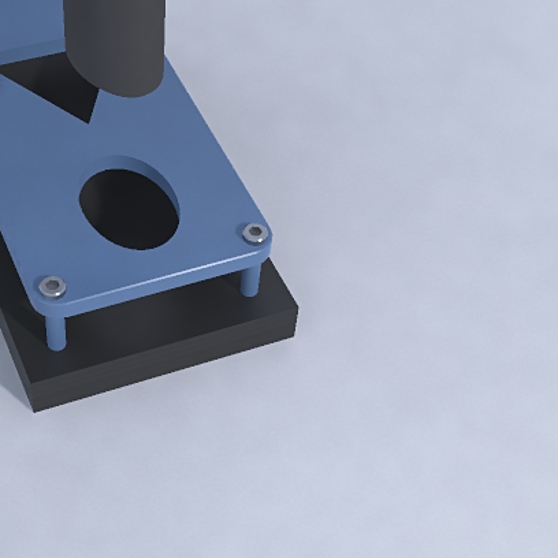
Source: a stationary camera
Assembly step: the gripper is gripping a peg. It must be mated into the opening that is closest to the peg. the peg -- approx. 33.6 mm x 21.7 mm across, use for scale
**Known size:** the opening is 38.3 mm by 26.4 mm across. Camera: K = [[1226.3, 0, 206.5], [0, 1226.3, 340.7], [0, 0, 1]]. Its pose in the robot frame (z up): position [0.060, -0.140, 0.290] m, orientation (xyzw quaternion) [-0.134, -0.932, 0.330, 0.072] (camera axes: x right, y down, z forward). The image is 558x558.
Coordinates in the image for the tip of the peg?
(113, 60)
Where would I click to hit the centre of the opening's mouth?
(128, 201)
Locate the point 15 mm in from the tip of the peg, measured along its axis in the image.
(113, 9)
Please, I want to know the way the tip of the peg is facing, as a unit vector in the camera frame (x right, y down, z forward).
[-0.05, 0.63, 0.77]
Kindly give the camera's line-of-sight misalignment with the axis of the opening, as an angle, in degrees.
46°
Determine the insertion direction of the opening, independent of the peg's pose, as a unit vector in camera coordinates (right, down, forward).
[-0.05, 0.63, 0.77]
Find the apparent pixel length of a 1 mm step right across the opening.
3.7
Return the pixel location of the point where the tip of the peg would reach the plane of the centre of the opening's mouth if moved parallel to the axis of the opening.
(115, 181)
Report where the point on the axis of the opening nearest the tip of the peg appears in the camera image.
(128, 79)
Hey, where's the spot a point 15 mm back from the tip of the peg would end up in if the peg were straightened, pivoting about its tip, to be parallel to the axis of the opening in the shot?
(113, 9)
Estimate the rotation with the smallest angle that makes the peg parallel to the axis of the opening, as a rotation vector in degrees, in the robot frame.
[0, 0, 0]
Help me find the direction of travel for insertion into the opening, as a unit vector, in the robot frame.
[0.00, 0.00, -1.00]
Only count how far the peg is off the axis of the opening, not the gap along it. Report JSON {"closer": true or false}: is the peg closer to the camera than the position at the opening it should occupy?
{"closer": false}
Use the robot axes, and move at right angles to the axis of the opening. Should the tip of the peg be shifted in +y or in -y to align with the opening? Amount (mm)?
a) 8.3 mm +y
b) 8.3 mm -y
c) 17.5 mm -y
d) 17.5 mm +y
a
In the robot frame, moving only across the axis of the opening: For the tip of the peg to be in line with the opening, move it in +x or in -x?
-x
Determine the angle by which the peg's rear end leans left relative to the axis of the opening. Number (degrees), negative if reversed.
0
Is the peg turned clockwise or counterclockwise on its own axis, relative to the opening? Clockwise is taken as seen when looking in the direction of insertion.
Counterclockwise
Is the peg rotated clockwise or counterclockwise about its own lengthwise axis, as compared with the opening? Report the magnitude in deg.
Counterclockwise, 8°
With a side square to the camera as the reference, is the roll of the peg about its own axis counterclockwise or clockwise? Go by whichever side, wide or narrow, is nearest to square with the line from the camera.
Counterclockwise
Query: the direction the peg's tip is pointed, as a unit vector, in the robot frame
[0.00, 0.00, -1.00]
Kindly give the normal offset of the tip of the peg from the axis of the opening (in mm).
8.4 mm
